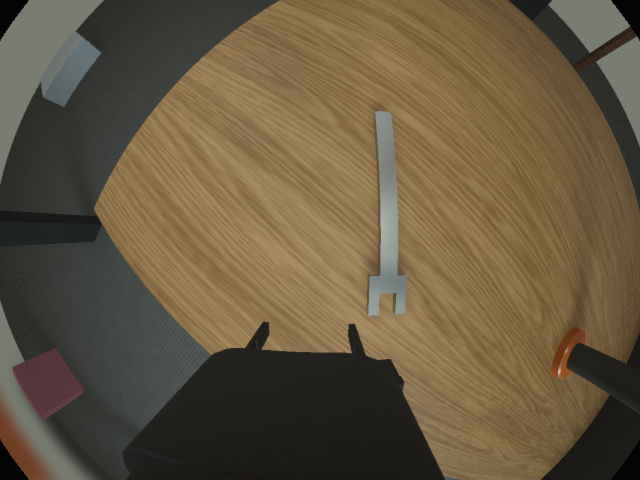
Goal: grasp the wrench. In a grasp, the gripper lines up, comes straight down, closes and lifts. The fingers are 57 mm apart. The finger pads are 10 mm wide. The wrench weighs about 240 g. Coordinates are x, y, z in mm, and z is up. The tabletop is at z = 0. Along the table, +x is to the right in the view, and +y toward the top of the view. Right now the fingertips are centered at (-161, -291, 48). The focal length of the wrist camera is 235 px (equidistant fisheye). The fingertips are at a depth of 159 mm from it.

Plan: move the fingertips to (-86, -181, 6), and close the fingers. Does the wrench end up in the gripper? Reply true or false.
true

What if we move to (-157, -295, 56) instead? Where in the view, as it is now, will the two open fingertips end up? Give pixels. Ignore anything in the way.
(272, 337) and (355, 339)

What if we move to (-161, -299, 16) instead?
(277, 322) and (344, 324)
